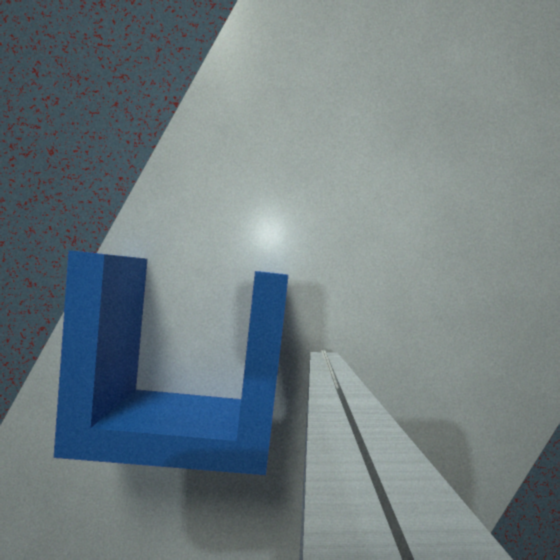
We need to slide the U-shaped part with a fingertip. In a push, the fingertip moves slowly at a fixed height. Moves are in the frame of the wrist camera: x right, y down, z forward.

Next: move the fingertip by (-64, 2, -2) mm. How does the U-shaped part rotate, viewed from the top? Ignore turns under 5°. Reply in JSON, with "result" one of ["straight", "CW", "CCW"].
{"result": "straight"}

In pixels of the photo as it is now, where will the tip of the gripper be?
(206, 366)

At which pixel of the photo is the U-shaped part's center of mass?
(183, 372)
